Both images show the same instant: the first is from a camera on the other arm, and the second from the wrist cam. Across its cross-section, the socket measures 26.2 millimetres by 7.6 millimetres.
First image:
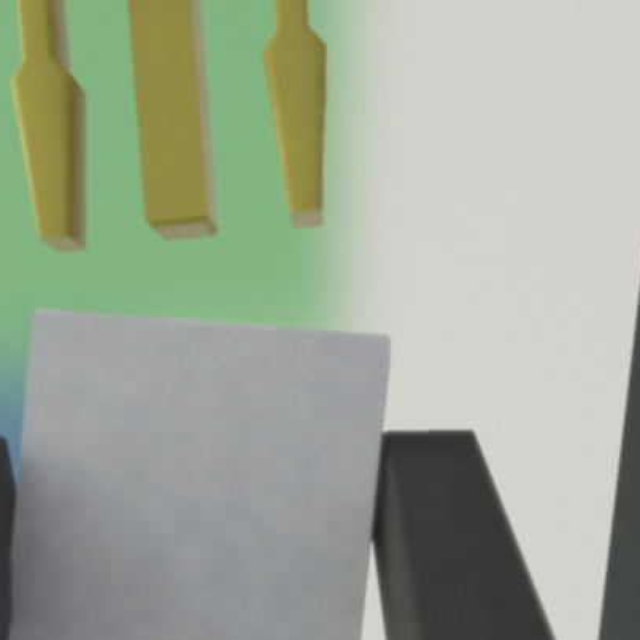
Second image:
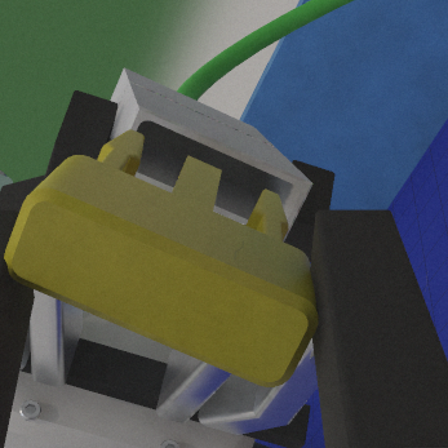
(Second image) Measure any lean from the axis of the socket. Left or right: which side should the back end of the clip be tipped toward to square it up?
Right

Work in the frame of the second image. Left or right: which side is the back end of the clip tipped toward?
Left

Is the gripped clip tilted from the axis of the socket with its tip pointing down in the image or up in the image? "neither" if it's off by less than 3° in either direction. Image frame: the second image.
neither

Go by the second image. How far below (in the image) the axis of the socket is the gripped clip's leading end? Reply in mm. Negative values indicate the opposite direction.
-1

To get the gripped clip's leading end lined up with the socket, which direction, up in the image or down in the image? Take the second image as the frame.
Down

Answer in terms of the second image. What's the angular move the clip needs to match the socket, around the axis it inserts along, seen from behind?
2 degrees clockwise

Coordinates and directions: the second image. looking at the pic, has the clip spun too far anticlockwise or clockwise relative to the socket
anticlockwise

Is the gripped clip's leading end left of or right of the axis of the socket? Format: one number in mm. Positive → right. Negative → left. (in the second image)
-4

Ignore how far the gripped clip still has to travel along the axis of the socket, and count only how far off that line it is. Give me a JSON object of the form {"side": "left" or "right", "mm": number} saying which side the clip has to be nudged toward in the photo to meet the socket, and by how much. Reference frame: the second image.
{"side": "right", "mm": 4}

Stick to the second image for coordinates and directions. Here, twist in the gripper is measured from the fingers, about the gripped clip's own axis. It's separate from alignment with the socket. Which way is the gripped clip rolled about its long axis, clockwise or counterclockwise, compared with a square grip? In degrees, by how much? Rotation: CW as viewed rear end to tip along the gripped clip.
Clockwise, 24°
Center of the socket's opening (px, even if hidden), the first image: (217, 331)
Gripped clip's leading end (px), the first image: (183, 232)
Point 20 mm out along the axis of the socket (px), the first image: (241, 87)
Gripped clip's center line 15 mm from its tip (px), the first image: (168, 43)
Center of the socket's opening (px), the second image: (213, 177)
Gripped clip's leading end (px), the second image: (195, 184)
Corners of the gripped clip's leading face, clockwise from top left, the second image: (128, 128), (280, 195), (260, 238), (110, 173)
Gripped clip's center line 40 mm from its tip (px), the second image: (166, 274)
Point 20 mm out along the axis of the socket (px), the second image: (233, 210)
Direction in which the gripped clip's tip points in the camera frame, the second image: [0.08, -0.34, 0.94]
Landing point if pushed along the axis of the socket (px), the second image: (189, 172)
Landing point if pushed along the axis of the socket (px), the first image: (174, 326)

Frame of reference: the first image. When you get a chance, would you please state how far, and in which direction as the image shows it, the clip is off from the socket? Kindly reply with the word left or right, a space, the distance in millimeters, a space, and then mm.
left 4 mm
